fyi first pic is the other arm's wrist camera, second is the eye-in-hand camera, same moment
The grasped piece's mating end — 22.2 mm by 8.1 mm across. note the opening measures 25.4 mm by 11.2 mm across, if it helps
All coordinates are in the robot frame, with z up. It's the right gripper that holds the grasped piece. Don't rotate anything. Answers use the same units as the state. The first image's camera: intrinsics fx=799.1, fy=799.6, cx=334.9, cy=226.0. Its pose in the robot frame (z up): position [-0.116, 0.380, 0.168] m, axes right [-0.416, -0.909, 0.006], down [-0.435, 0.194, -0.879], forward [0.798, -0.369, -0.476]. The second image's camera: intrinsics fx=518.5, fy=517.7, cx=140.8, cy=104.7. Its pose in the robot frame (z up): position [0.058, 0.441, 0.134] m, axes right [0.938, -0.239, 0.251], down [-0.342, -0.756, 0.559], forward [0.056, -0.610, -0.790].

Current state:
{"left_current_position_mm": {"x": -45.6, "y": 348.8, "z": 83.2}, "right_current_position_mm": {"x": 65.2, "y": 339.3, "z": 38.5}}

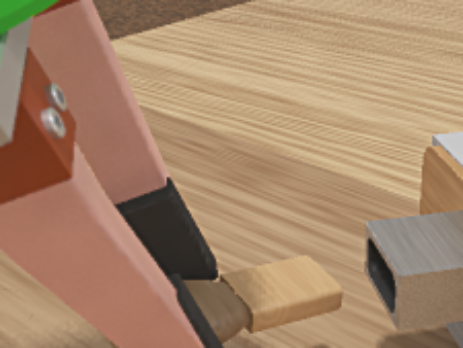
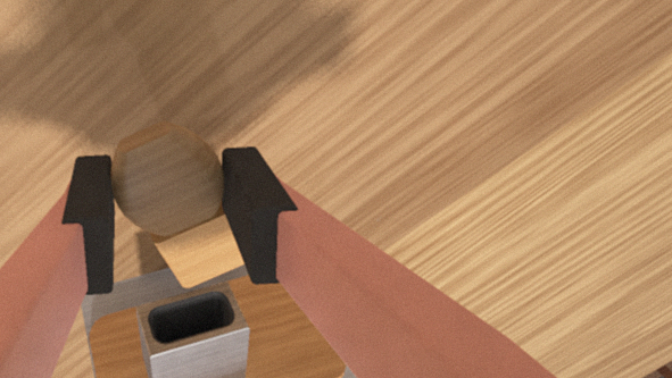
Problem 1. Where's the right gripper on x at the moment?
65.2 mm
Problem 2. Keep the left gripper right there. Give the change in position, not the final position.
{"x": 0.0, "y": 0.0, "z": 0.0}
